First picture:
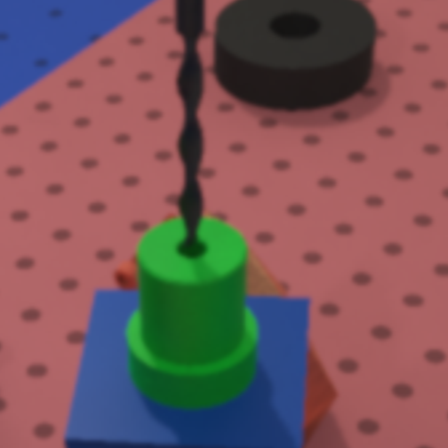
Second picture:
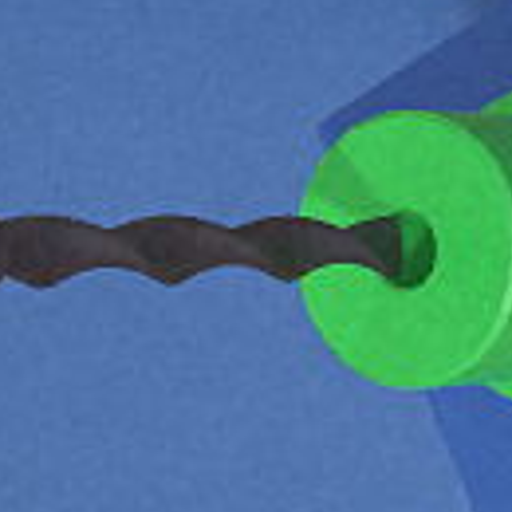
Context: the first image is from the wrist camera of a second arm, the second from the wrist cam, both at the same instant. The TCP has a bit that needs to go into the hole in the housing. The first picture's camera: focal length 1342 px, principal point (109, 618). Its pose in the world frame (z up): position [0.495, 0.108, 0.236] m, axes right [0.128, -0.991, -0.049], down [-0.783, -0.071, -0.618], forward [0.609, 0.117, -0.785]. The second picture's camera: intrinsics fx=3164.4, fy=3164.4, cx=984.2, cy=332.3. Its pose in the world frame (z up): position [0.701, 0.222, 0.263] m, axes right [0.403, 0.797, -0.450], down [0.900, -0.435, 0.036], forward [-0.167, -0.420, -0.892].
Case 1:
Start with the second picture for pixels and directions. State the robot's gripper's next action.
It's lined up and straight, so guide it straight in.
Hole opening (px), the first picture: (192, 247)
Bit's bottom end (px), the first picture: (190, 240)
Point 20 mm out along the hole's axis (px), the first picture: (192, 120)
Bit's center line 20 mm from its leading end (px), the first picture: (190, 112)
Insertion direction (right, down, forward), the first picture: [0.05, 0.62, 0.78]
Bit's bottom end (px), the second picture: (392, 248)
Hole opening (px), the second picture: (402, 249)
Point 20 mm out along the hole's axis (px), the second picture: (160, 254)
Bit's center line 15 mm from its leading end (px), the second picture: (212, 250)
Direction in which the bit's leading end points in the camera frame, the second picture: [0.45, -0.03, 0.89]
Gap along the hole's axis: 1 mm
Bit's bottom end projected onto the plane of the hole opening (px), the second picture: (405, 248)
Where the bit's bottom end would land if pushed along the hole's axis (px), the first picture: (190, 247)
